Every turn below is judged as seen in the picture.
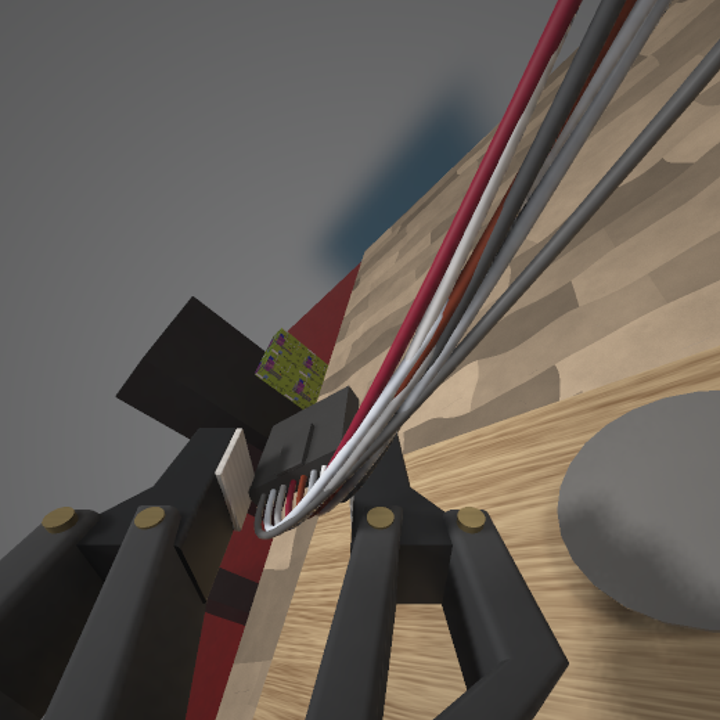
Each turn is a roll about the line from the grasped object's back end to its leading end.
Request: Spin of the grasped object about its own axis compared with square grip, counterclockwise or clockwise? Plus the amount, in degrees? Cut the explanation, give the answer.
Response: Counterclockwise, 31°

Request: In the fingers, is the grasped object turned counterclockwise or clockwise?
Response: Counterclockwise
